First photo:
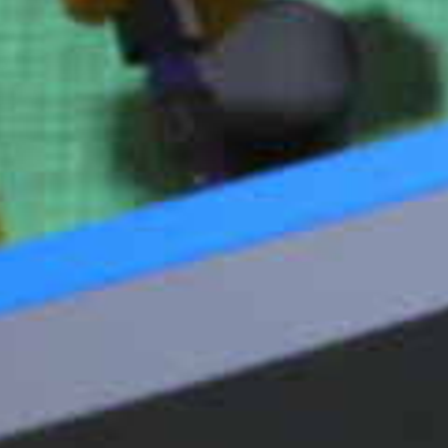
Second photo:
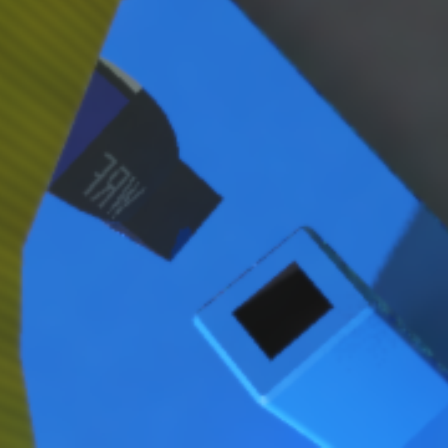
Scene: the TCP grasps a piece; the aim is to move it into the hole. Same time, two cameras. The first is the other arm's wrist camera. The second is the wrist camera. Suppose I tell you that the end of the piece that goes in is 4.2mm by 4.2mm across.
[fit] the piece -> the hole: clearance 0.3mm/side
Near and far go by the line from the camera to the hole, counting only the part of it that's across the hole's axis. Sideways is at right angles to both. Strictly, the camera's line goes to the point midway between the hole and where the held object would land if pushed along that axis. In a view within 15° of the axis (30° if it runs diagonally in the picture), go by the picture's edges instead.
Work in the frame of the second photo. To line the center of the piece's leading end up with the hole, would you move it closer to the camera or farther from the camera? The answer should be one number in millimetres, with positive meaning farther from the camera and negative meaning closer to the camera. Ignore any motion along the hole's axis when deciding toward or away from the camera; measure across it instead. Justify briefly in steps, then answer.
The second photo: tip at (171, 215), hole at (282, 309)
The first photo: tip at (210, 194), hole at (253, 314)
Let g be the gap along the axis, d the offset away from the second photo's camera, and s the offset downward in the second photo
s ≈ 0.0 mm
In the second photo it looks 8.3 mm out along the axis: 0.5 g + 0.86 d = 8.3
In the first photo it looks 14.3 mm out along the axis: 0.88 g + 0.1 d + 0.46 s = 14.3
Solving: g = 16.2 mm, d = 0.2 mm
Answer: -0.2
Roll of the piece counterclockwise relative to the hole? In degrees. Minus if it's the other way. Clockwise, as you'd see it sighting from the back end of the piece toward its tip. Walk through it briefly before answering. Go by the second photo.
Across its tip, its midline runs from (143, 247) to (197, 184)
Matched to the hole, that would run from (137, 242) to (204, 190)
So it's rolled about 16° counterclockwise
Answer: 16
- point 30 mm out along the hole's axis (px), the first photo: (182, 103)
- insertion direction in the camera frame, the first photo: [0.32, 0.75, -0.57]
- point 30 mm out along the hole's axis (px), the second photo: (49, 112)
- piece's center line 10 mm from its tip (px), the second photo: (84, 143)
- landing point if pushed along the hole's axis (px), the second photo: (280, 308)
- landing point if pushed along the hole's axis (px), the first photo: (250, 314)
